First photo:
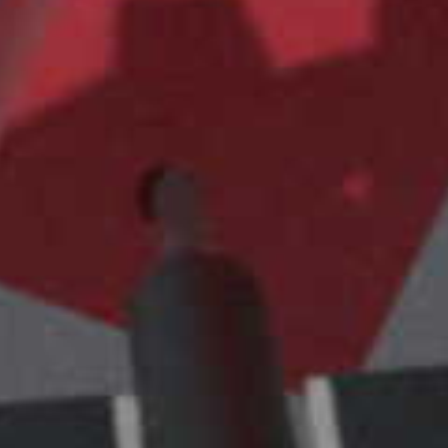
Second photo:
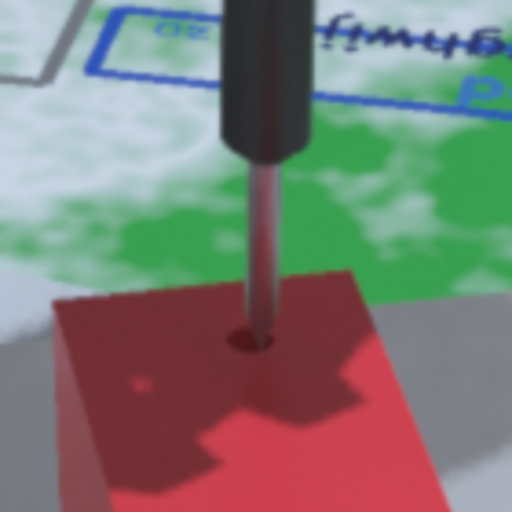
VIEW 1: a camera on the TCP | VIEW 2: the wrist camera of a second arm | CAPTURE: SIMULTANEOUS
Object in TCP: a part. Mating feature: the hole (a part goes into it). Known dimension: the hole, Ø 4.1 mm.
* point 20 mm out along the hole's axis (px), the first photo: (178, 359)
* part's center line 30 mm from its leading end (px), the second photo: (267, 44)
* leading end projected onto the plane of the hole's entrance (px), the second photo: (260, 352)
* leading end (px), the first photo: (173, 167)
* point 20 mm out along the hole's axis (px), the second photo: (250, 131)

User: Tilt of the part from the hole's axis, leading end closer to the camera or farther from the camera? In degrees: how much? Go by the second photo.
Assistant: farther, 4°

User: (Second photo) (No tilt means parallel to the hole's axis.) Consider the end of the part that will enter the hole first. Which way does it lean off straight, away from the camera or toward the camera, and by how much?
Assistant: Away from the camera, 4°
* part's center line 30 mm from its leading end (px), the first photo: (208, 385)
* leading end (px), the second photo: (260, 350)

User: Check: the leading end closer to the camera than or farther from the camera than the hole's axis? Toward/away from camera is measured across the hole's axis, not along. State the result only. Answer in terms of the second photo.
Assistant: closer

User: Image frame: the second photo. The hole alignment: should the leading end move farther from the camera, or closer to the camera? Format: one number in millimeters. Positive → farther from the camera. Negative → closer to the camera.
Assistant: 1.9
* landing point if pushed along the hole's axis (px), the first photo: (173, 165)
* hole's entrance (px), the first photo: (168, 196)
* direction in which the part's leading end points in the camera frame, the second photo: [-0.02, 0.69, 0.72]
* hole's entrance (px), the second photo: (250, 340)

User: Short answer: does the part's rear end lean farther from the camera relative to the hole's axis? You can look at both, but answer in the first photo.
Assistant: no
